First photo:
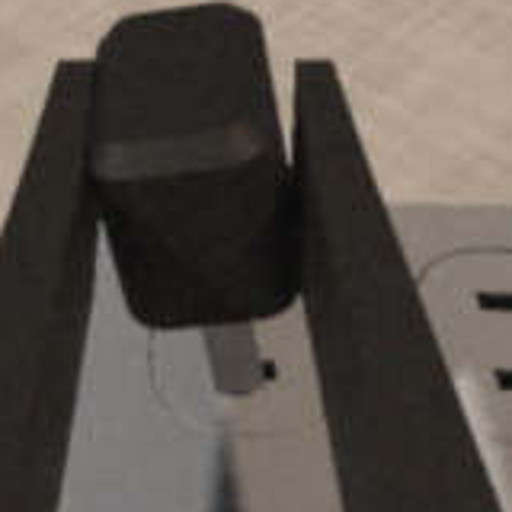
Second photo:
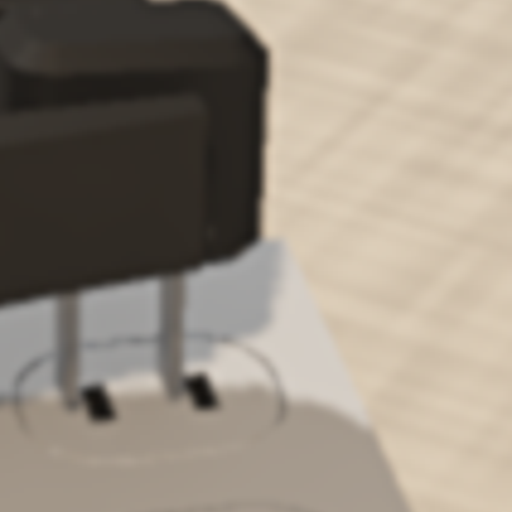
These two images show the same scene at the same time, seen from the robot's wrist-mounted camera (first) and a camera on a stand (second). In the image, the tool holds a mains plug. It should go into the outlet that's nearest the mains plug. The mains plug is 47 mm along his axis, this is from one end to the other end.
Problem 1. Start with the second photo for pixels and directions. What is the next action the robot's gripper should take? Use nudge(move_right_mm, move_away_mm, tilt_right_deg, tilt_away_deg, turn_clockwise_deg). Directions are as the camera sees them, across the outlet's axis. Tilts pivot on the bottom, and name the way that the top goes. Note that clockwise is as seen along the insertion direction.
nudge(3.9, 0.0, -1, -10, 1)
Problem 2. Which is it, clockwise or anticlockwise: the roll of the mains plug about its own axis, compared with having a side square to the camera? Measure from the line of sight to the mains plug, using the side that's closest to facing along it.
anticlockwise
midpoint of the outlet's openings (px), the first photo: (244, 330)
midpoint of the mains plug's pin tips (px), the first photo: (239, 348)
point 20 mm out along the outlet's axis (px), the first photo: (246, 227)
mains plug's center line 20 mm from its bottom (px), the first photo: (213, 238)
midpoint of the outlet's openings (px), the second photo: (149, 397)
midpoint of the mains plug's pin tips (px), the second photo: (117, 390)
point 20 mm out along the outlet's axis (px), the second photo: (152, 256)
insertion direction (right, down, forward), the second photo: [-0.06, 0.88, 0.48]
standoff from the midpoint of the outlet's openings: 1.0 mm
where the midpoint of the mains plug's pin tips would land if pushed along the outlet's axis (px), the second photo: (117, 397)
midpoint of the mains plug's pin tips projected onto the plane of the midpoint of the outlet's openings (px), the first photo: (239, 353)
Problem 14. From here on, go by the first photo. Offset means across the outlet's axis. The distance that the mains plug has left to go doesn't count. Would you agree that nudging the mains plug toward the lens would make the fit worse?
Yes
